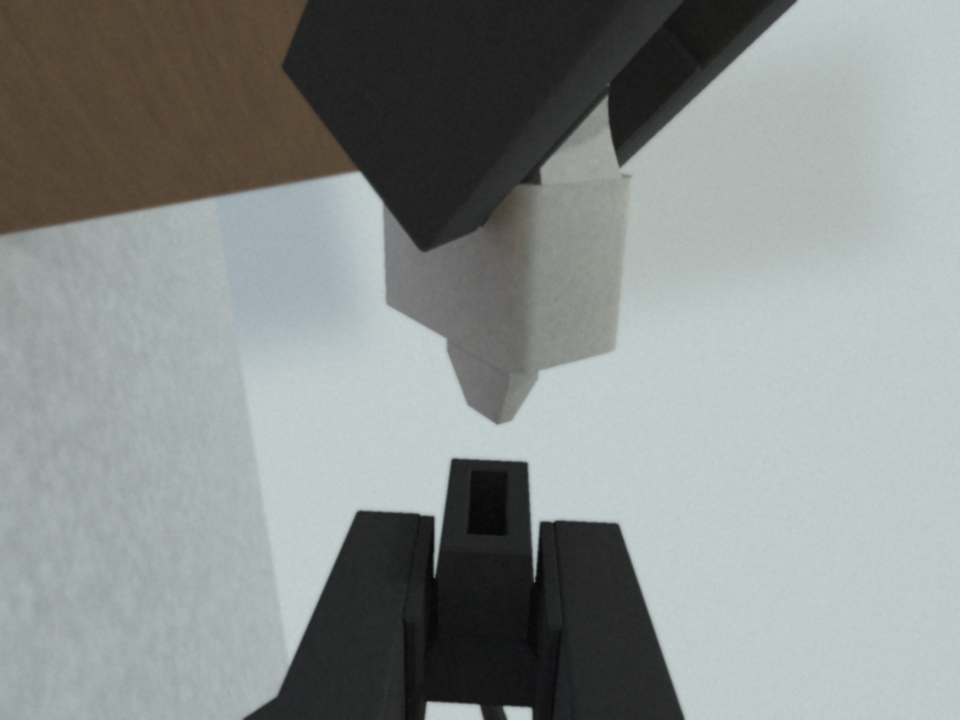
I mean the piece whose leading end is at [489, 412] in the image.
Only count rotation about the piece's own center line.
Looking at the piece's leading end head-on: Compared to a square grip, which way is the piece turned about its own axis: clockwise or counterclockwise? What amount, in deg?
19.8° counterclockwise
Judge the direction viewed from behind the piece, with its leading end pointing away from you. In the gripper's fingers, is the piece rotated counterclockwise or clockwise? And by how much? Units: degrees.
19.8° clockwise
